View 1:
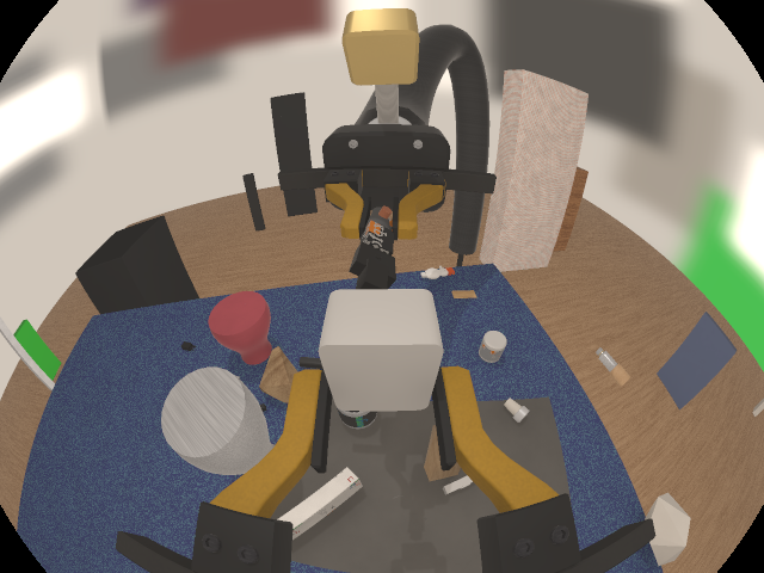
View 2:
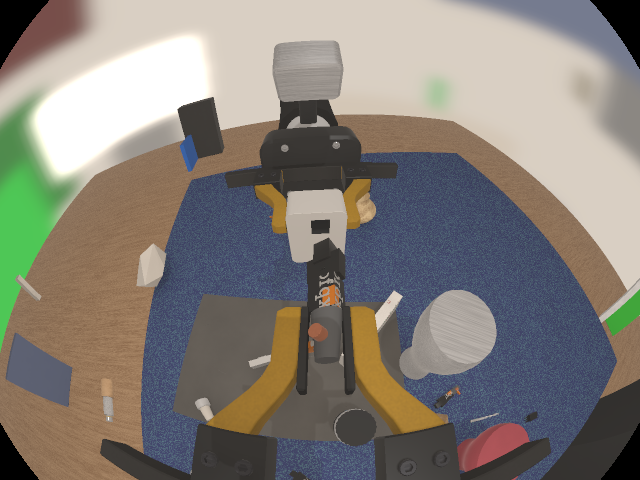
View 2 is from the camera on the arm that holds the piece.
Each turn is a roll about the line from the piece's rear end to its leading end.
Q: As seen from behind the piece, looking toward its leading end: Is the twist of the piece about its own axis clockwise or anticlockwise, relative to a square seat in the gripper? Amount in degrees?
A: 30.5° anticlockwise

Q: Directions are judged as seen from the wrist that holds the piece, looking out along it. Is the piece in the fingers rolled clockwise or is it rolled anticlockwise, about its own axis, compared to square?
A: anticlockwise

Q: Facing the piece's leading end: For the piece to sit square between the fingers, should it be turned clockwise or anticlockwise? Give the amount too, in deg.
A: 30.5° anticlockwise

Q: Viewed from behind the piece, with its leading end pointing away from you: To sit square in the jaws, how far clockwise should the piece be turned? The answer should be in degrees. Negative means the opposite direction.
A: +30.5
